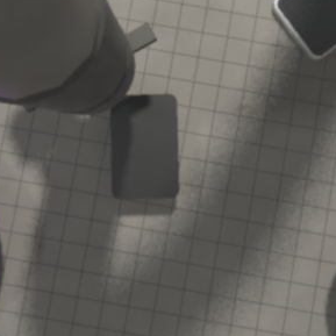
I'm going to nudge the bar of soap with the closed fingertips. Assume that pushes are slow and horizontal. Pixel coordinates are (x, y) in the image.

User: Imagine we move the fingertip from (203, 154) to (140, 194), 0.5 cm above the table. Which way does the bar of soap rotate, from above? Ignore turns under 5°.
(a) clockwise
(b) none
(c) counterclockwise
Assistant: a
